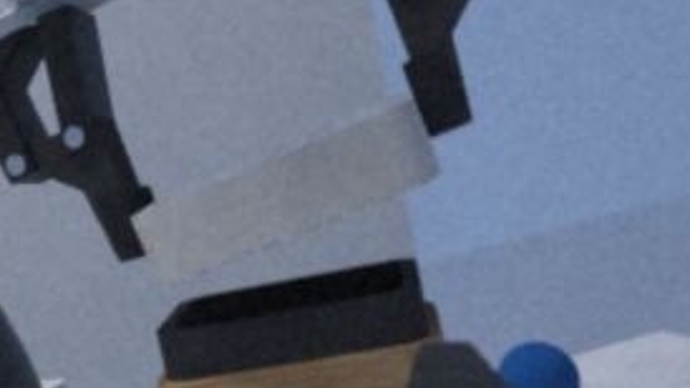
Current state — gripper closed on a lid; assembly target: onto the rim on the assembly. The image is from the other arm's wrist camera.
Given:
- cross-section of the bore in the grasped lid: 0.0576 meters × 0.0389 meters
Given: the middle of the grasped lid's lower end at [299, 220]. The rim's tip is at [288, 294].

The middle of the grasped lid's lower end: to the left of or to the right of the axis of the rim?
Right
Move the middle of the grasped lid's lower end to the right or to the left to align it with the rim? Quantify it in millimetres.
Left, 5.5 mm
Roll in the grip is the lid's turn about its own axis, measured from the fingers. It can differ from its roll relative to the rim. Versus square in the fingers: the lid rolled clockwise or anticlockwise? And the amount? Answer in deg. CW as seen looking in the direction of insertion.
Anticlockwise, 1.0°
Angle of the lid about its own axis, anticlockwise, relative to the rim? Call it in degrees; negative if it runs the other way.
-0.9
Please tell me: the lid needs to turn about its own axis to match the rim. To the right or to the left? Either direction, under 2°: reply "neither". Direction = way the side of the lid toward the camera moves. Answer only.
neither
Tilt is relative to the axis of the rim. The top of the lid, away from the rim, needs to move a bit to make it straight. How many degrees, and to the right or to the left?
10.6° to the right
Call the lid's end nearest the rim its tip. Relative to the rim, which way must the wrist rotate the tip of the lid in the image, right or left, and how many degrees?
Left, 10.6 degrees
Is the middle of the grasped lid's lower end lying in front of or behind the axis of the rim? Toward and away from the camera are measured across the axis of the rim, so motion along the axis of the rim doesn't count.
In front
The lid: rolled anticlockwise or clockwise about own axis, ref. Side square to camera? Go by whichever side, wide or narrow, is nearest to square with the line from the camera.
Clockwise
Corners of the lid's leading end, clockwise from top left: [189, 253], [434, 153], [444, 177], [154, 292]
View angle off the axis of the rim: 79.2°
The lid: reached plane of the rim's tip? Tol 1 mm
No
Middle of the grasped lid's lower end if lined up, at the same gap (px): [273, 220]
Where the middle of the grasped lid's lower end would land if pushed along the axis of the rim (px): [315, 297]
